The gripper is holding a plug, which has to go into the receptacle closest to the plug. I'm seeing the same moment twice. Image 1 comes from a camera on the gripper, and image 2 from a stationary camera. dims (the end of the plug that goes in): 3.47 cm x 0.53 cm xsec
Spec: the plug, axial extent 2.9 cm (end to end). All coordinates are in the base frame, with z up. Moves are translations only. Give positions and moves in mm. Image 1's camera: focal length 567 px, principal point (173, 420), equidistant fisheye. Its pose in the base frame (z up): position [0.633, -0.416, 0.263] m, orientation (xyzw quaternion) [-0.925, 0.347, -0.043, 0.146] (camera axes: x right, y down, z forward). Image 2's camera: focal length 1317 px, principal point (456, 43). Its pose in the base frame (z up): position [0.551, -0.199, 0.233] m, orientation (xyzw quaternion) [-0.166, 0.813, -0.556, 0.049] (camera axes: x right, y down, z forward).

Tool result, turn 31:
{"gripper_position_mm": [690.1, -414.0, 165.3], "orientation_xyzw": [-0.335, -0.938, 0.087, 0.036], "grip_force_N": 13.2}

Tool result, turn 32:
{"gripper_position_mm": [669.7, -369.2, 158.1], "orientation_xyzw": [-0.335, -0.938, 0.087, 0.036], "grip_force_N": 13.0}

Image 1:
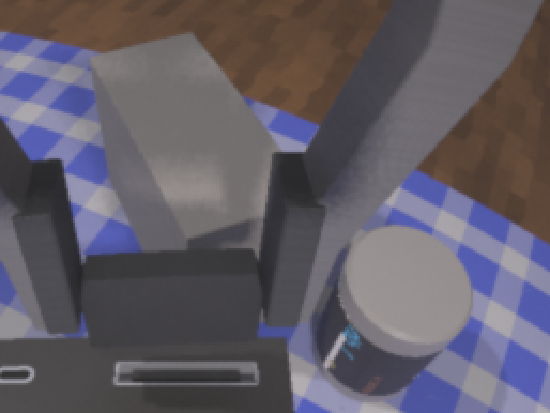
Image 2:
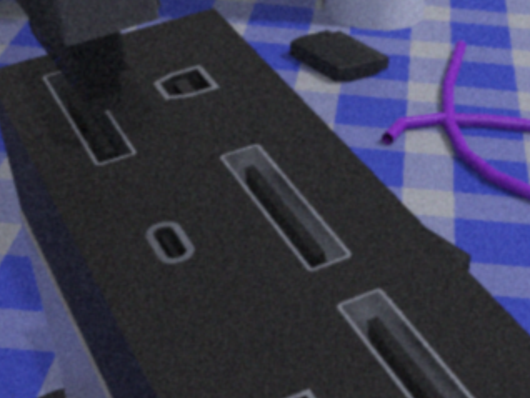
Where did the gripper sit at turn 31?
[690.1, -414.0, 165.3]
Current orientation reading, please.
[-0.335, -0.938, 0.087, 0.036]
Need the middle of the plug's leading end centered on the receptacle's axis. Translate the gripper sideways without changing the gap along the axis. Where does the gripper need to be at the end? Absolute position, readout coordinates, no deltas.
[671.5, -371.6, 158.2]
